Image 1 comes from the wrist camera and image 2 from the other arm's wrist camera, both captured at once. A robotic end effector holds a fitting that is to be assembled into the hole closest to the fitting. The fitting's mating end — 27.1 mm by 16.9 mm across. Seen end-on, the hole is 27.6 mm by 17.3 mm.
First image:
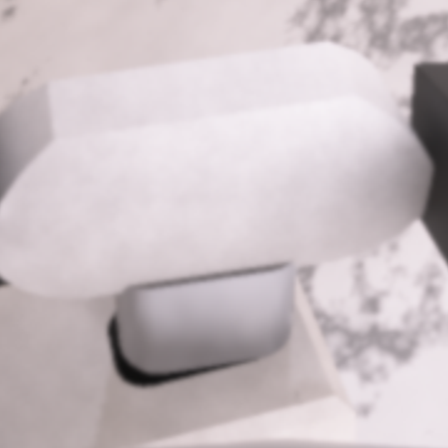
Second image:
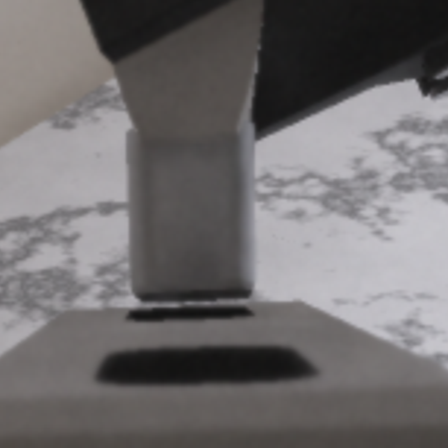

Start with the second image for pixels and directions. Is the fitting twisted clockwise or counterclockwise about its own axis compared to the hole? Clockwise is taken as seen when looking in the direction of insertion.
clockwise
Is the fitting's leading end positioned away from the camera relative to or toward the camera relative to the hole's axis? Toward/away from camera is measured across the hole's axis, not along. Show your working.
The second image: tip at (194,296), hole at (188,312)
The first image: tip at (202,324), hole at (191,329)
Let g be the gap along the axis, d the offset away from the second image's camera, and s the offset to the right in the second image
s ≈ 0.9 mm
In the second image it looks 2.2 mm out along the axis: 1.0 g + 0.07 d = 2.2
In the first image it looks 1.9 mm across the axis (right is positive): 1.0 d + 0.02 s = 1.9
Solving: g = 2.1 mm, d = 1.9 mm
Answer: away
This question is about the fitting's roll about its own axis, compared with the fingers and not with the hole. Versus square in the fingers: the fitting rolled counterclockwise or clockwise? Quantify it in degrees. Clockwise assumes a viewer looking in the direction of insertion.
9° counterclockwise
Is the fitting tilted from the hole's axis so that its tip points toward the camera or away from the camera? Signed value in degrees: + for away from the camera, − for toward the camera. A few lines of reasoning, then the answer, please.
If it were straight, the fitting would be seen about 87° from end-on
It's seen about 94° from end-on
Its back end leans 94 - 87 = 7° away from the camera, so its tip points toward the camera
Answer: -7
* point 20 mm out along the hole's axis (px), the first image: (173,253)
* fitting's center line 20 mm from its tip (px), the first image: (200,242)
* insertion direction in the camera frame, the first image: [0.21, 0.71, 0.67]
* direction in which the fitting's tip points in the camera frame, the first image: [0.10, 0.74, 0.67]
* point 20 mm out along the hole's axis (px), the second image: (185,165)
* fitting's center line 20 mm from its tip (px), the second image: (191,152)
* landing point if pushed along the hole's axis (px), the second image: (194,311)
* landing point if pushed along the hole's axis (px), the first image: (203,331)
